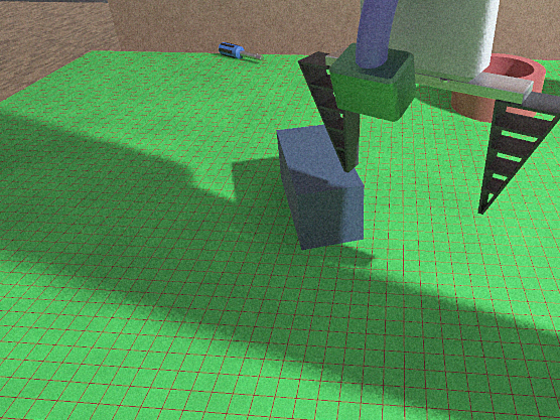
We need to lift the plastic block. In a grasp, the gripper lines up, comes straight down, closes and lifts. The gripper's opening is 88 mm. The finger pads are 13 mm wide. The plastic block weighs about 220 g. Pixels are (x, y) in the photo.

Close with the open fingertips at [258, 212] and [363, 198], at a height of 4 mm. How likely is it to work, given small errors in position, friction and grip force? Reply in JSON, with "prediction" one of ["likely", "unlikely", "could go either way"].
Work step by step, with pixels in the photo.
Way in: clear.
The fingers overlap it by 45 mm from their tips.
Width at the pads: 48 mm
Once gripped, the pads press on it head-on.
Weight: about 220 g
Center of mass: [317, 181], 4 mm horizontally from the middle of where it's gripped
The pads can hold that.
Answer: {"prediction": "likely"}
